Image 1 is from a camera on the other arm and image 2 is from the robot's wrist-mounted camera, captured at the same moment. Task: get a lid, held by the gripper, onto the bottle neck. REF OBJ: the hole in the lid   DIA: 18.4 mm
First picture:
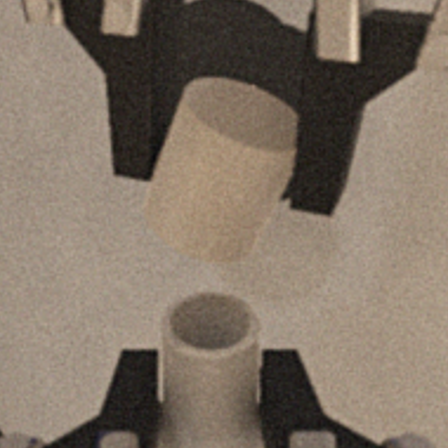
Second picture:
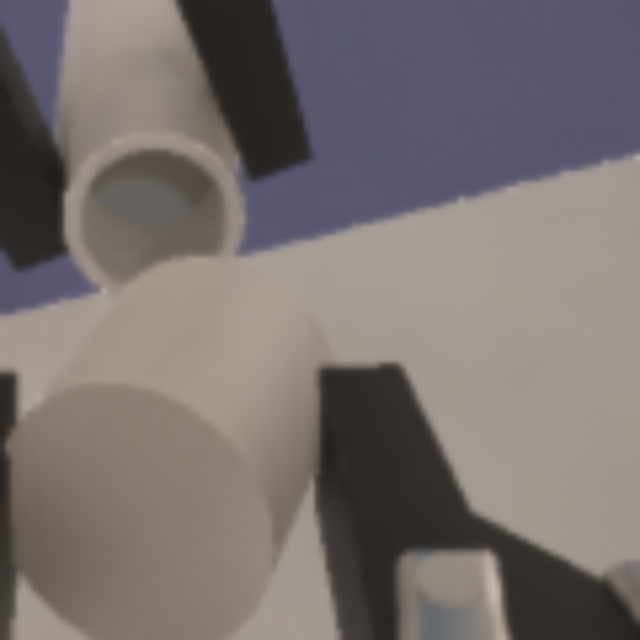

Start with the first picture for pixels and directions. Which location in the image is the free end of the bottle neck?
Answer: (210, 321)
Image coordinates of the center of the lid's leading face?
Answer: (200, 221)
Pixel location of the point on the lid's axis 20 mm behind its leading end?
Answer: (238, 132)
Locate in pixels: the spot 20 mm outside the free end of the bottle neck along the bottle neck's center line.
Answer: (211, 226)
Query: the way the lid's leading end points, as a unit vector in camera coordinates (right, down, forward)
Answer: [-0.32, 0.82, 0.47]
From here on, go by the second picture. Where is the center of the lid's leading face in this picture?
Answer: (217, 372)
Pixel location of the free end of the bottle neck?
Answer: (153, 220)
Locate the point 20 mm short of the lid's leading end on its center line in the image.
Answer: (147, 492)
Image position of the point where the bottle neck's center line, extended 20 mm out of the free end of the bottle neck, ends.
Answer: (159, 306)
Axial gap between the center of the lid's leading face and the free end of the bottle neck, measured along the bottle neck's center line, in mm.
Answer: 15 mm
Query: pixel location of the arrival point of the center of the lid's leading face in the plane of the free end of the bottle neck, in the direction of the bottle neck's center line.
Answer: (208, 303)
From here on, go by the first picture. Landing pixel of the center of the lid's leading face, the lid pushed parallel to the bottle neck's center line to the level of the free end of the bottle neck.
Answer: (200, 286)
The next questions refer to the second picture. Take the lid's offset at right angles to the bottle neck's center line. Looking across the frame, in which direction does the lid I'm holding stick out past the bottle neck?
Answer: To the right.
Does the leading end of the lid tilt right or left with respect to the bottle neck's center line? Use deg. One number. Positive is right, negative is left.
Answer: 19.5
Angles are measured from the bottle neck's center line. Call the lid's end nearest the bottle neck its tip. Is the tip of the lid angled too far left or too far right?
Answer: Too far right
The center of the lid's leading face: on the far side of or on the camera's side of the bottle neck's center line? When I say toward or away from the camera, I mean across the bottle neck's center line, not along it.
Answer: far side
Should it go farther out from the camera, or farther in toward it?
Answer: Farther in toward the camera, 9 mm.
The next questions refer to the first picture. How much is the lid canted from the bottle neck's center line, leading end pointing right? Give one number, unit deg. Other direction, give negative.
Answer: -18.8
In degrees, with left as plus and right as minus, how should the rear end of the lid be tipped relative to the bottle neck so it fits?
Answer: +18.8°
